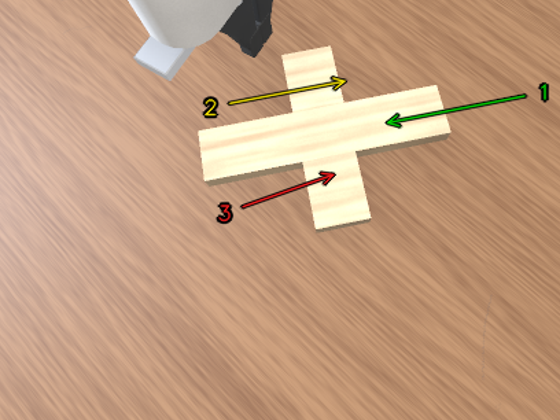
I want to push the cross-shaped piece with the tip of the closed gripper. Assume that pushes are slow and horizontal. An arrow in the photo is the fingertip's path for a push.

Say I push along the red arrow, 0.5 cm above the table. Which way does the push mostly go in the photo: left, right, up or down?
right

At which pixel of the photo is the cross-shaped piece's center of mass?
[323, 135]

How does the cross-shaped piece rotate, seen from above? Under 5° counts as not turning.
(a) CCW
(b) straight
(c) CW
a
